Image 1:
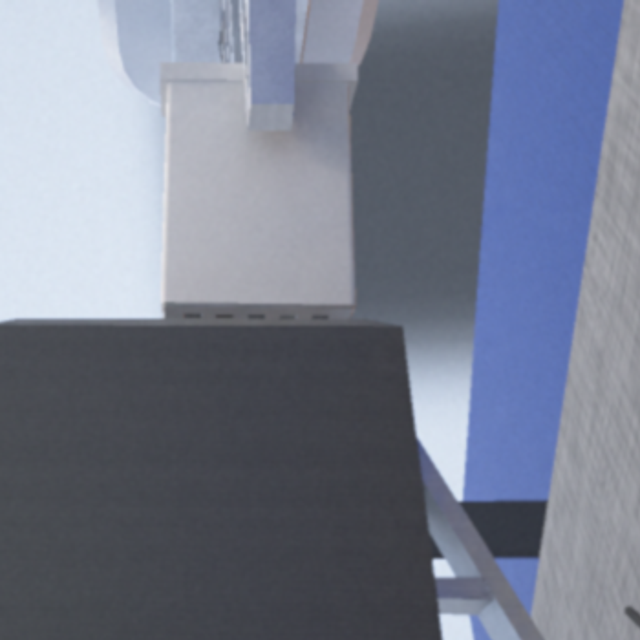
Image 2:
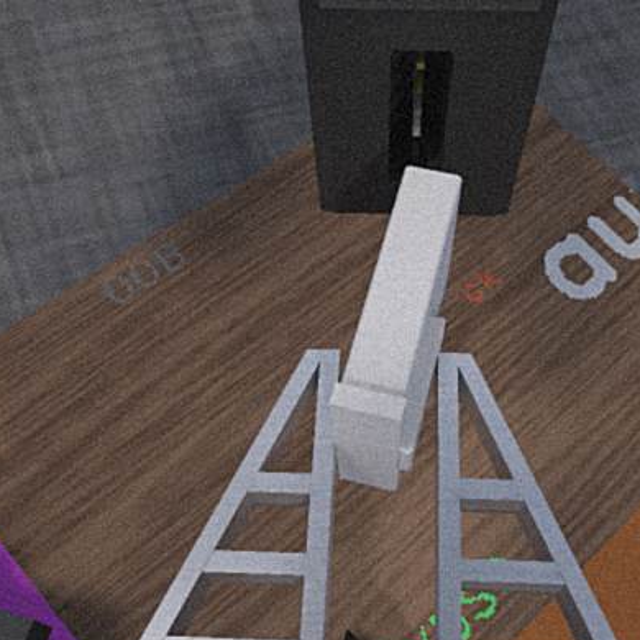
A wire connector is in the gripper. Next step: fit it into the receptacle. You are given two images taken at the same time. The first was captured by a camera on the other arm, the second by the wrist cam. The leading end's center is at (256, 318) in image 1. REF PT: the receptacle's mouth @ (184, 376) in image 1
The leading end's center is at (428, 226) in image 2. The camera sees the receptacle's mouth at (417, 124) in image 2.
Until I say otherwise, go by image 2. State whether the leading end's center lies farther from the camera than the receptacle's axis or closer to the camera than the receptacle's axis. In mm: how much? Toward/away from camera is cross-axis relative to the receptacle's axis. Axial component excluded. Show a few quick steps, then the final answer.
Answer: Image 2: leading end at (428, 226), receptacle at (417, 124)
Image 1: leading end at (256, 318), receptacle at (184, 376)
Let g be the gap along the axis, d the offset away from image 2's camera, and s the offset to the right in image 2
s ≈ 1.3 mm
In image 2 it looks 10.1 mm out along the axis: 0.72 g + 0.69 d - 0.01 s = 10.1
In image 1 it looks 6.7 mm across the axis (right is positive): 1.0 d - 0.04 s = 6.7
Solving: g = 7.6 mm, d = 6.8 mm
=> farther, 6.8 mm
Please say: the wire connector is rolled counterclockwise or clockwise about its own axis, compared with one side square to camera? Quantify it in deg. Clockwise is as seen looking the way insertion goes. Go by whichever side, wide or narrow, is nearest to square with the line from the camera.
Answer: counterclockwise, 6°
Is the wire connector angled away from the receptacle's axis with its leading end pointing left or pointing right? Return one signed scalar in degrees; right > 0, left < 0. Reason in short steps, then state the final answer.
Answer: Leading end at (428, 226)
20 mm back along its center line: (382, 395)
If it were straight, that would be at (428, 400)
The difference has a component of 45.8 px left
At about 10.6 px/mm, that's 45.8 / 10.6 = 4.3 mm
Its tail end leans asin(4.3 / 20) = 12° that way, so its leading end points right
=> +12
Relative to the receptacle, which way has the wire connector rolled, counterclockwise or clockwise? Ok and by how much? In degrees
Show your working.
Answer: Across its leading end, its midline runs from (403, 220) to (454, 231)
Matched to the receptacle, that would run from (403, 220) to (454, 231)
So it's rolled about 0°
=> 0°
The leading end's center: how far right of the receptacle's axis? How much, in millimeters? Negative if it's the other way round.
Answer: +1.3
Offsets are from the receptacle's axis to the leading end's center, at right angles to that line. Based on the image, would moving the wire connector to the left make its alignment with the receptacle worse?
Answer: No
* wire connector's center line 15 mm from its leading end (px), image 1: (256, 177)
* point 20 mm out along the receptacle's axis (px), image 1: (186, 205)
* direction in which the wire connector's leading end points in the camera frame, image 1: [-0.03, 0.97, -0.26]
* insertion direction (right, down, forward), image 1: [-0.02, 0.89, -0.46]
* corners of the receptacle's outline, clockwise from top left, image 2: (390, 50), (454, 51), (439, 184), (388, 183)
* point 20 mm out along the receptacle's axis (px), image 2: (415, 293)
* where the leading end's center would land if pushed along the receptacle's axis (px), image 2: (429, 169)
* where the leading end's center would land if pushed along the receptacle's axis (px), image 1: (258, 385)
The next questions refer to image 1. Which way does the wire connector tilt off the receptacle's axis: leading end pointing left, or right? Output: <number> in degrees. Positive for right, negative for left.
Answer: -1
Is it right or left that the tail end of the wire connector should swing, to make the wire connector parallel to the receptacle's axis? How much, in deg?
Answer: left, 1°
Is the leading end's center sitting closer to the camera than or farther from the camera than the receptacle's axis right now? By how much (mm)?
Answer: farther, 1.8 mm
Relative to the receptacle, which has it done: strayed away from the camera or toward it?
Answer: away
